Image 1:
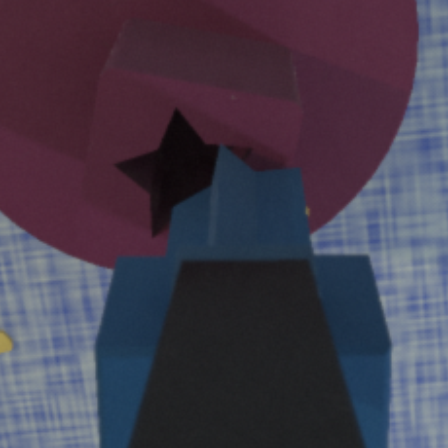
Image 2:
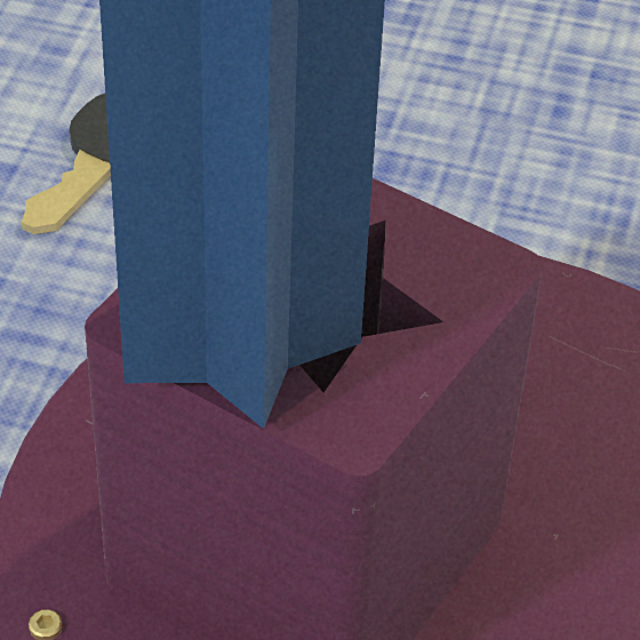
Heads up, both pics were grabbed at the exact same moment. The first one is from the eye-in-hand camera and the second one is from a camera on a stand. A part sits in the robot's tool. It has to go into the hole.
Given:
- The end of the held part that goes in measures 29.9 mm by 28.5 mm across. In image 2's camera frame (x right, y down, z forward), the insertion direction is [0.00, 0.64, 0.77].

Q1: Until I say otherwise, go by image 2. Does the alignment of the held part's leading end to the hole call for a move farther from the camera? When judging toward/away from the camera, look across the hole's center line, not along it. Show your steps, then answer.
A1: Image 2: leading end at (234, 340), hole at (316, 295)
Image 1: leading end at (243, 204), hole at (186, 177)
Let g be the gap along the axis, d the offset away from image 2's camera, and s the offset to the right in image 2
s ≈ -10.3 mm
In image 2 it looks -6.1 mm out along the axis: 0.69 g + 0.72 d + 0.02 s = -6.1
In image 1 it looks 13.4 mm across the axis (right is positive): -0.87 d - 0.5 s = 13.4
Solving: g = 1.4 mm, d = -9.5 mm
=> yes
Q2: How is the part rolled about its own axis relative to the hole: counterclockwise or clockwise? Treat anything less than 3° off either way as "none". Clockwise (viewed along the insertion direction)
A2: counterclockwise
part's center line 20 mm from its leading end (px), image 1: (243, 238)
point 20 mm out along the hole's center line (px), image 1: (182, 209)
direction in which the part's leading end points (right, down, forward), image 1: [-0.01, -0.33, 0.94]
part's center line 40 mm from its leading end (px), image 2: (234, 94)
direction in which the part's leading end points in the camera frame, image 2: [0.00, 0.64, 0.77]
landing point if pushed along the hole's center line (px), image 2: (234, 348)
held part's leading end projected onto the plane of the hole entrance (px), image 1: (243, 202)
